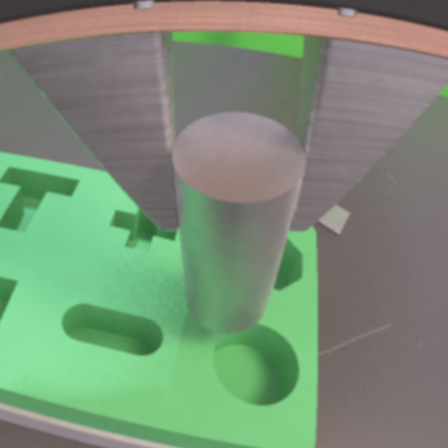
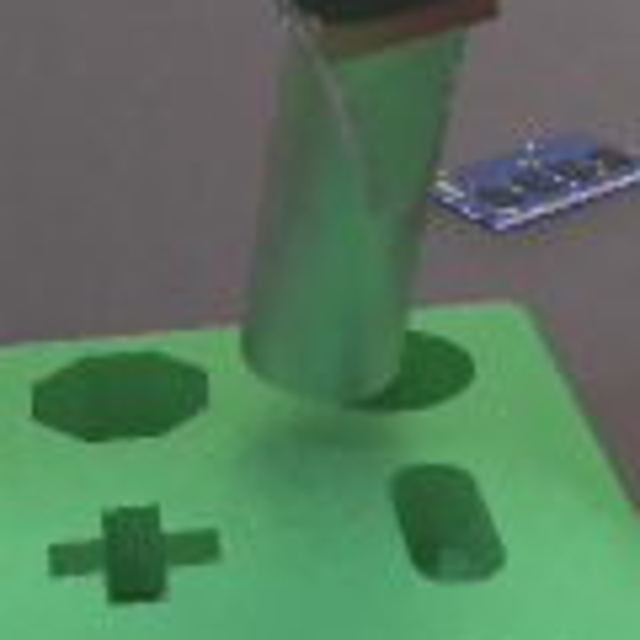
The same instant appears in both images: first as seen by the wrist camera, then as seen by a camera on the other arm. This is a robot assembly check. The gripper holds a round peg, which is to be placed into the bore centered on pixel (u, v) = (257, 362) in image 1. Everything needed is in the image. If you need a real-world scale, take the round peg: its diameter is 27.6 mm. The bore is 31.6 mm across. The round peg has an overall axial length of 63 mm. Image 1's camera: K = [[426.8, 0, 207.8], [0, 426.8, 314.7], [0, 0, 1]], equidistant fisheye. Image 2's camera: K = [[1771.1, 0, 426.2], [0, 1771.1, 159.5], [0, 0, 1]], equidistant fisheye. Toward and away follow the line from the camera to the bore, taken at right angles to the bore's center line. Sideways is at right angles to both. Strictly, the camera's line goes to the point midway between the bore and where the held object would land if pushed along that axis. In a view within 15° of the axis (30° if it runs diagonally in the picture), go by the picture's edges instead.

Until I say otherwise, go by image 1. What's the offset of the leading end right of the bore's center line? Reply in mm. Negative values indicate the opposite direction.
-20.4

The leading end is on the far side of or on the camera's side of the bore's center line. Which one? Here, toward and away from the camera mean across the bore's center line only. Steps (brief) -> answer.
Image 1: leading end at (227, 295), bore at (257, 362)
Image 2: leading end at (319, 349), bore at (389, 369)
Let g be the gap along the axis, d the offset away from image 1's camera, and s the offset to the right in image 1
s ≈ -20.4 mm
In image 1 it looks 11.7 mm out along the axis: 0.52 g + 0.85 d + 0.11 s = 11.7
In image 2 it looks 3.5 mm out along the axis: 0.88 g + 0.09 d + 0.47 s = 3.5
Solving: g = 14.1 mm, d = 7.8 mm
=> far side

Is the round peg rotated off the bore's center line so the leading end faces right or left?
right

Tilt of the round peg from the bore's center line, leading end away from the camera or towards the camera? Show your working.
Leading end at (227, 295)
50 mm back along its center line: (235, 194)
If it were straight, that would be at (279, 183)
The difference has a component of 26.5 px towards the camera
At about 2.65 px/mm, that's 26.5 / 2.65 = 10.0 mm
Its rear end leans asin(10.0 / 50) = 12° that way, so its leading end points away from the camera
=> away
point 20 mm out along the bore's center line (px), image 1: (278, 335)
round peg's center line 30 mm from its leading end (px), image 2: (344, 204)
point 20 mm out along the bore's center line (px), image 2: (387, 271)
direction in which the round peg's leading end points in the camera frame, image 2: [-0.16, 0.84, 0.52]
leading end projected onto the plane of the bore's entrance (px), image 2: (322, 421)
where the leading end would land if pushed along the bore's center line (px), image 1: (217, 316)

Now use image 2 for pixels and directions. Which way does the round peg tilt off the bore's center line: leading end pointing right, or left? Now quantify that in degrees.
left, 10 degrees
